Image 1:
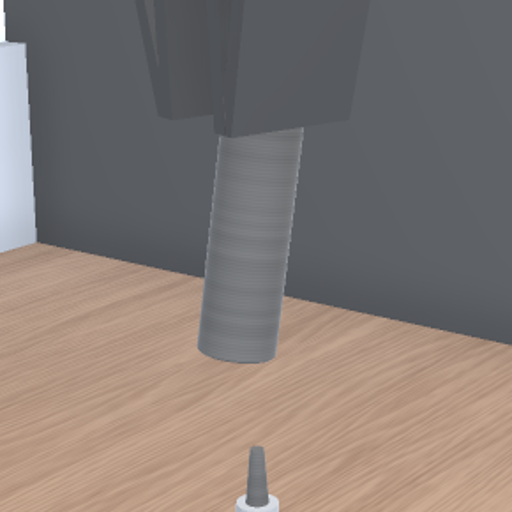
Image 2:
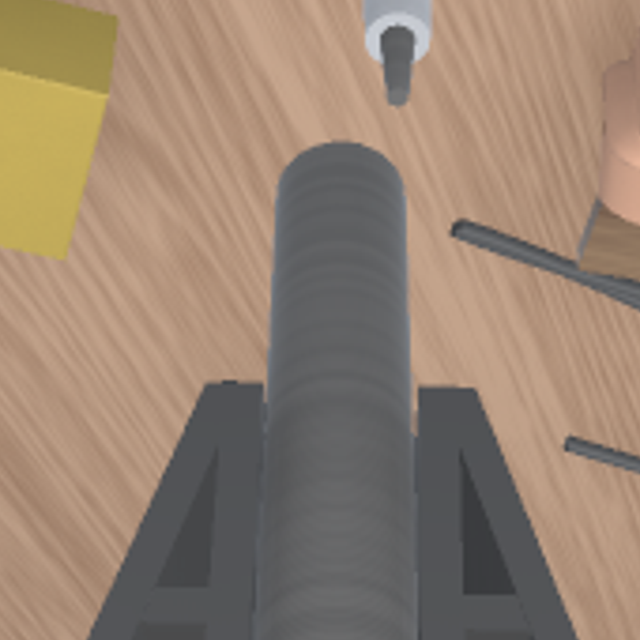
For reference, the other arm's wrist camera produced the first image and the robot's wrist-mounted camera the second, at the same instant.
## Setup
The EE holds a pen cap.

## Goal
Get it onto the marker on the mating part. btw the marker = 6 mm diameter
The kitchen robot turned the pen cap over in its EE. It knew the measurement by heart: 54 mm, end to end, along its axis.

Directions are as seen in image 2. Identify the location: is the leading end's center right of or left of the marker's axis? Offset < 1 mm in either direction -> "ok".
left

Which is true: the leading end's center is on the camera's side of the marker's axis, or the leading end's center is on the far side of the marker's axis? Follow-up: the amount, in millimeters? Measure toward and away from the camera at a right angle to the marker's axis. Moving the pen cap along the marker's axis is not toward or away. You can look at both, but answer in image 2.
far side, 0.1 mm

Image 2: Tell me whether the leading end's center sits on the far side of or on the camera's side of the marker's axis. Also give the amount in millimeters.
far side, 0.1 mm

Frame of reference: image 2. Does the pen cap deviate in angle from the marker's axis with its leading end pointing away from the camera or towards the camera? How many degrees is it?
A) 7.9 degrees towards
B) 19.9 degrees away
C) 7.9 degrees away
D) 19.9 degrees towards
C

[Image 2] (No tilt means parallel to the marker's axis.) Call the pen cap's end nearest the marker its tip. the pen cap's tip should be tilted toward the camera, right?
yes

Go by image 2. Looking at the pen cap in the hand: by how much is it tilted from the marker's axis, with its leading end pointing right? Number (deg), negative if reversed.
-0.5
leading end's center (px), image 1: [236, 352]
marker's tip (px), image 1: [256, 448]
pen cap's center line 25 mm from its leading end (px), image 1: [258, 156]
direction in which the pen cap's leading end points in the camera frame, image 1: [-0.12, 0.97, 0.23]
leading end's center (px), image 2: [340, 195]
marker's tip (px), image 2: [397, 97]
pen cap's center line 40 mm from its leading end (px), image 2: [337, 554]
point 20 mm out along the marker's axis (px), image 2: [398, 271]
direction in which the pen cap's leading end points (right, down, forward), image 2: [0.01, -0.70, 0.71]
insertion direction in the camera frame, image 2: [0.01, -0.79, 0.61]
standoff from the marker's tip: 11.6 mm
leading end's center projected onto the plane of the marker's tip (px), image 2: [342, 98]
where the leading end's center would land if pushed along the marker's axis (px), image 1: [237, 437]

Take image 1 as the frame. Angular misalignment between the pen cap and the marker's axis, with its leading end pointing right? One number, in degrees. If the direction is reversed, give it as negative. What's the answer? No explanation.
-6.9

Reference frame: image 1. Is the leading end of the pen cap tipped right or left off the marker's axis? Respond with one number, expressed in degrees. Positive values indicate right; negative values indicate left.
-6.9
